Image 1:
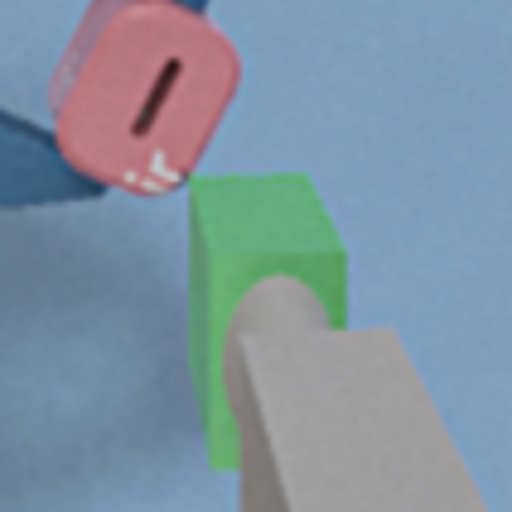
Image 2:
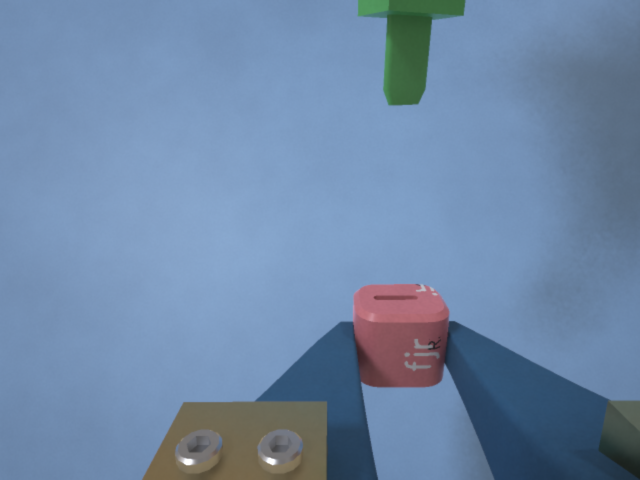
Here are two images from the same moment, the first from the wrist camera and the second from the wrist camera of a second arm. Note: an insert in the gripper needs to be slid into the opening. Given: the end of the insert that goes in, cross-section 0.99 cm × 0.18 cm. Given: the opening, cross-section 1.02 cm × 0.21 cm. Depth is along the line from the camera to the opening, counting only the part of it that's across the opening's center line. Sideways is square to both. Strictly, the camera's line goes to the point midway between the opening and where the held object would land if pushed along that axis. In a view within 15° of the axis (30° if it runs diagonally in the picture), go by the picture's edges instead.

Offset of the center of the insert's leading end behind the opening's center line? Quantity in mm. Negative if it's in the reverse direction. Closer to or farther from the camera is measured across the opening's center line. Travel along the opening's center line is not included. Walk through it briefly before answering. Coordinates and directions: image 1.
Image 1: tip at x=229, y=216, opening at x=156, y=98
Image 2: tip at x=403, y=104, opening at x=395, y=297
Let g be the gap along the axis, d the offset away from image 1's camera, and s the offset to the right in image 1
s ≈ 1.0 mm
In image 1 it looks 12.5 mm out along the axis: 0.27 g + 0.96 d - 0.01 s = 12.5
In image 2 it looks 37.9 mm out along the axis: 0.88 g + 0.42 d + 0.21 s = 37.9
Solving: g = 42.3 mm, d = 1.1 mm
Answer: 1.1

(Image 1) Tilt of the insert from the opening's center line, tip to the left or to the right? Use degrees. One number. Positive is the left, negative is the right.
-3

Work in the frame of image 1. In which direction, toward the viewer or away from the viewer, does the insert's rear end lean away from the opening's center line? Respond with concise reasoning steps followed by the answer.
If it were straight, the insert would be seen about 20° from end-on
It's seen about 18° from end-on
Its rear end leans 20 - 18 = 2° toward the viewer, so its tip points away from the viewer
Answer: toward

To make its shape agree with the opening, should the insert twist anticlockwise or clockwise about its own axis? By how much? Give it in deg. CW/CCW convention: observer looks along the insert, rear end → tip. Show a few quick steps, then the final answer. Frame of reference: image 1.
Across its tip, its midline runs from x=222, y=217 to x=236, y=216
Matched to the opening, that would run from x=223, y=213 to x=236, y=219
So it's rolled about 28° anticlockwise
Answer: clockwise, 28 deg

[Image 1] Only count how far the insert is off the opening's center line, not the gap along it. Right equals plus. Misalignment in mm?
1.0 mm

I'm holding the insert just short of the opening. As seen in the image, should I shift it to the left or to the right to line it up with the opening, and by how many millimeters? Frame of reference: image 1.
To the left, 1.0 mm
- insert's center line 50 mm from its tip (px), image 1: x=303, y=439
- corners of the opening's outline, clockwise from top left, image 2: x=373, y=295, x=416, y=295, x=418, y=299, x=374, y=299
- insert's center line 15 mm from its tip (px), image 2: x=410, y=19
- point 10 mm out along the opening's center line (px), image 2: x=397, y=257
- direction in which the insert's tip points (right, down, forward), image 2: [0.00, 0.92, 0.39]
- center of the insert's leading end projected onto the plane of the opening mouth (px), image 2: x=394, y=294
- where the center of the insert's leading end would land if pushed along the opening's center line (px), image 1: x=169, y=103

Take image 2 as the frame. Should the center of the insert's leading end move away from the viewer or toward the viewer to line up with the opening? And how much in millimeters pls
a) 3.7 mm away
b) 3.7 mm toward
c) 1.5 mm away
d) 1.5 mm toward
d
